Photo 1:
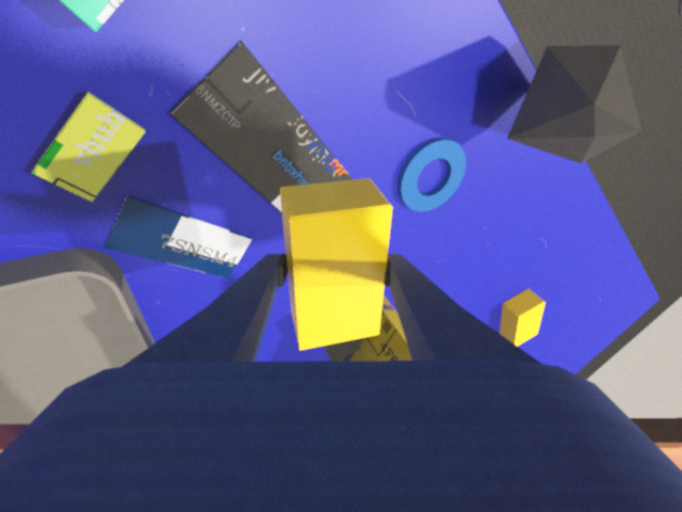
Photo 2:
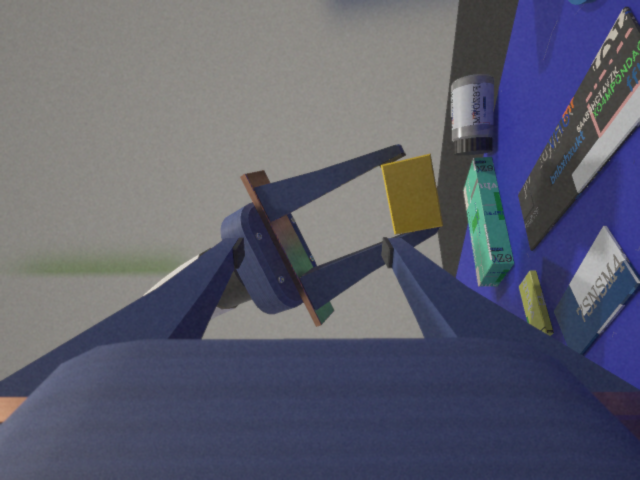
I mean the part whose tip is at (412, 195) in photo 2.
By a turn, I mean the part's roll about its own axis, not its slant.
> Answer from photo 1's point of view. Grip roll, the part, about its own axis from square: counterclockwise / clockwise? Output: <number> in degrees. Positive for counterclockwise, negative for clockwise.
14

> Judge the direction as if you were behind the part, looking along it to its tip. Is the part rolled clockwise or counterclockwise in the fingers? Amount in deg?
counterclockwise, 14°

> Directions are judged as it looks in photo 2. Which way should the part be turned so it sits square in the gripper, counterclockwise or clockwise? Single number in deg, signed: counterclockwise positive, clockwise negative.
14

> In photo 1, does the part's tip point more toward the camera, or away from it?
away

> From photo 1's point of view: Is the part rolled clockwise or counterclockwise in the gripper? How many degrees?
counterclockwise, 14°
